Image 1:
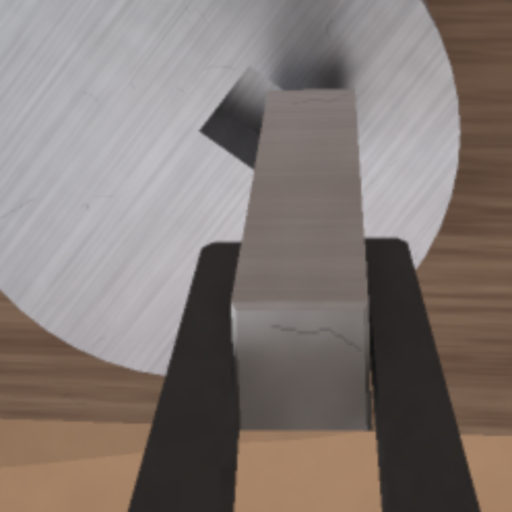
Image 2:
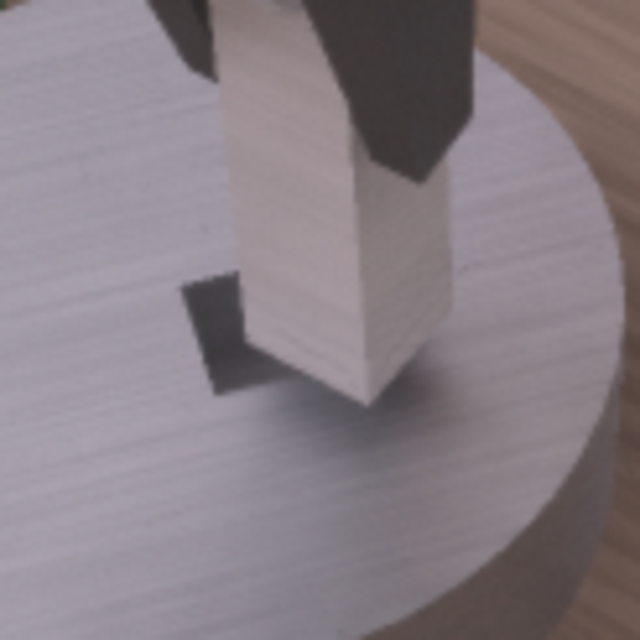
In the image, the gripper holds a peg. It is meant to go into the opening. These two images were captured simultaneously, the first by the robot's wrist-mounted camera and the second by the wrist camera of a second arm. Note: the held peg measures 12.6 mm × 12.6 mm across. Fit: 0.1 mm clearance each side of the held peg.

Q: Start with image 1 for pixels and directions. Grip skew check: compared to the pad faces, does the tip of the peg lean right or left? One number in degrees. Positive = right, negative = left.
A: 2

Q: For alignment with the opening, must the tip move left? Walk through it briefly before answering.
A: Tip at [313, 130], opening at [258, 123]
Gap along the axis ≈ 3.9 mm
Pushed straight in, it lands at [313, 115]
Its miss has a component of 54.4 px right
Scale that way ≈ 6.66 px/mm
Offset = 54.4 / 6.66 = 8.2 mm
Answer: yes

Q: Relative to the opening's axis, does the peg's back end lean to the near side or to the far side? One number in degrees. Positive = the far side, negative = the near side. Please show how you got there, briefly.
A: If it were straight, the peg would be seen about 30° from end-on
It's seen about 28° from end-on
Its back end leans 30 - 28 = 2° to the near side, so its tip points to the far side
Answer: -2

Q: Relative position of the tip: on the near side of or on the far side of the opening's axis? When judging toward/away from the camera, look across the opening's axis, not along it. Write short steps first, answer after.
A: Image 1: tip at [313, 130], opening at [258, 123]
Image 2: tip at [350, 328], opening at [268, 322]
Let g be the gap along the axis, d the offset away from image 1's camera, and s the offset to the right in image 1
s ≈ 8.2 mm
In image 1 it looks 0.0 mm out along the axis: 0.49 g + 0.87 d - 0.06 s = 0.0
In image 2 it looks -1.2 mm out along the axis: 0.63 g - 0.54 d - 0.56 s = -1.2
Solving: g = 4.0 mm, d = -1.7 mm
Answer: near side

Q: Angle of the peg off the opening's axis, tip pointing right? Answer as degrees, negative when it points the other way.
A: 2

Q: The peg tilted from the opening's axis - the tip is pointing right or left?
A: right

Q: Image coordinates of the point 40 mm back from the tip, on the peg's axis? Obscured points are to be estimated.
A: [302, 351]

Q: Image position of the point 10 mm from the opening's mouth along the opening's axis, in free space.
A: [253, 161]

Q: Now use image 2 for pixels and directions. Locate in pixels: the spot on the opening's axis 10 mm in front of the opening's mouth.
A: [261, 247]

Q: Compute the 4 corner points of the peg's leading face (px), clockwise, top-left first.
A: [334, 258], [445, 313], [367, 403], [255, 344]

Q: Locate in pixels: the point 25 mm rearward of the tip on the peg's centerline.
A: [335, 121]

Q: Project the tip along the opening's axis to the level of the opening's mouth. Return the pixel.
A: [352, 357]
